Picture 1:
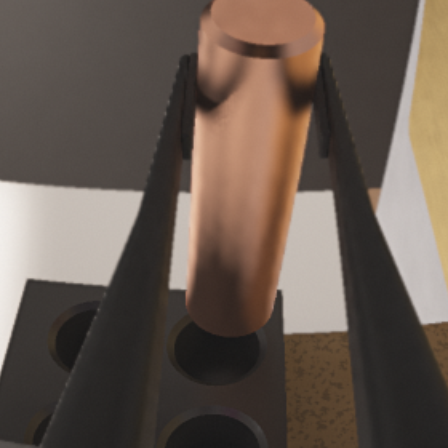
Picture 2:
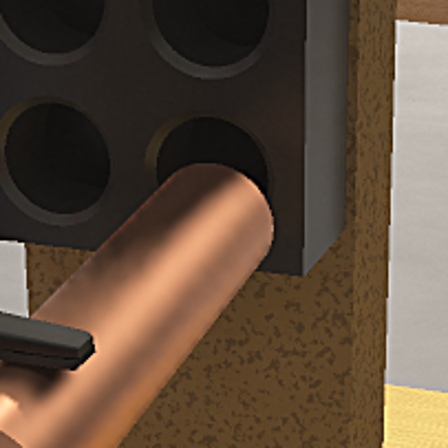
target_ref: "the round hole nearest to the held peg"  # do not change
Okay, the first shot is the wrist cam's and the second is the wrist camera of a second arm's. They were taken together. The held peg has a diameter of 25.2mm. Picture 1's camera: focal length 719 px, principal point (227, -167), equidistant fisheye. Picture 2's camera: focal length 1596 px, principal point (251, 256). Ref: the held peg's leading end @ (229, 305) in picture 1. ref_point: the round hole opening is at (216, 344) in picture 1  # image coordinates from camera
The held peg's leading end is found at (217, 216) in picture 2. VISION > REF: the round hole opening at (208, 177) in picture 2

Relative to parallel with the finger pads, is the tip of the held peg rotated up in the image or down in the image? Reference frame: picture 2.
up
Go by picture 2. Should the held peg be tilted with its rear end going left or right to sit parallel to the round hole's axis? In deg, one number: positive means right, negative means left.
0
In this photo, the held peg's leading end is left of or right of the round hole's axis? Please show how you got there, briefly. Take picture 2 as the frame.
Tip at (217, 216), round hole at (208, 177)
Gap along the axis ≈ 12.8 mm
Pushed straight in, it lands at (238, 198)
Its miss has a component of 30.3 px right
Scale that way ≈ 4.48 px/mm
Offset = 30.3 / 4.48 = 6.8 mm
So: right
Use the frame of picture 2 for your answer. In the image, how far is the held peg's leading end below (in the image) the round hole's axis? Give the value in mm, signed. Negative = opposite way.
3.8
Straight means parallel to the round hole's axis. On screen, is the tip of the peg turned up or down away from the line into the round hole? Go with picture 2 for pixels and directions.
up
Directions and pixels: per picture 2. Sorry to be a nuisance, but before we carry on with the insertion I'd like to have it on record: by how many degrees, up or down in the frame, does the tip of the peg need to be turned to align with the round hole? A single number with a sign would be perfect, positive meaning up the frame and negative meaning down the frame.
-5°
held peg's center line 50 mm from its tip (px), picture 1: (242, 197)
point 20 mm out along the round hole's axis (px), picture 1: (214, 310)
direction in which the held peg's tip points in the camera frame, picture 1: [-0.06, 0.94, 0.33]
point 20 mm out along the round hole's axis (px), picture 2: (173, 206)
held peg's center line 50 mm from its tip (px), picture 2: (120, 327)
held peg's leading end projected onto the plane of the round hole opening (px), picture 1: (230, 326)
